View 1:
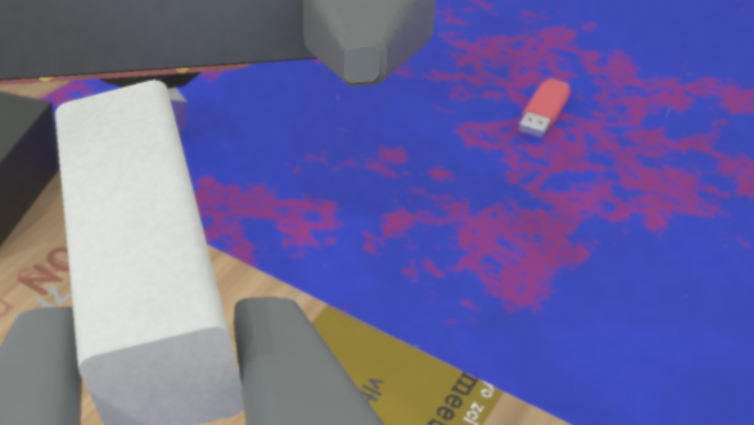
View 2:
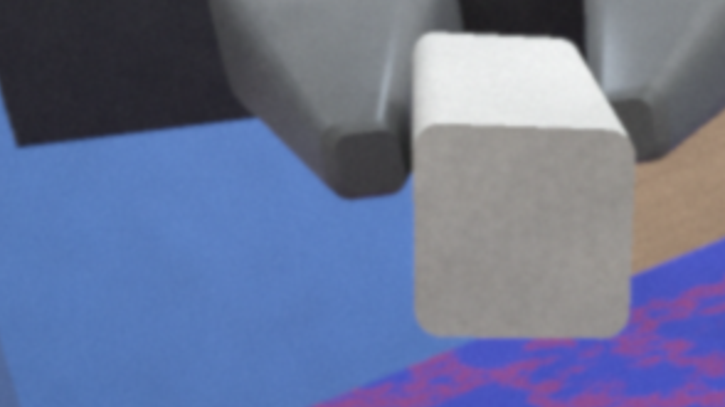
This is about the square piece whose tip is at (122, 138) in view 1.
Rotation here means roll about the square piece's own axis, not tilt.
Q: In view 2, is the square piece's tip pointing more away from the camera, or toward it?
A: toward
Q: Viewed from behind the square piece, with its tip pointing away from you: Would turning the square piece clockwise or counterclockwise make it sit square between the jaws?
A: clockwise
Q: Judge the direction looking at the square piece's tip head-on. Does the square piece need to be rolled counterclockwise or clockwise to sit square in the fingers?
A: counterclockwise
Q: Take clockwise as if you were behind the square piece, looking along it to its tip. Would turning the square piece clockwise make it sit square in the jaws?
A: yes
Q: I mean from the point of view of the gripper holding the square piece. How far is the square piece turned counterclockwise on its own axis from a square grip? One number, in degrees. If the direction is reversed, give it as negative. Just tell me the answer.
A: 10
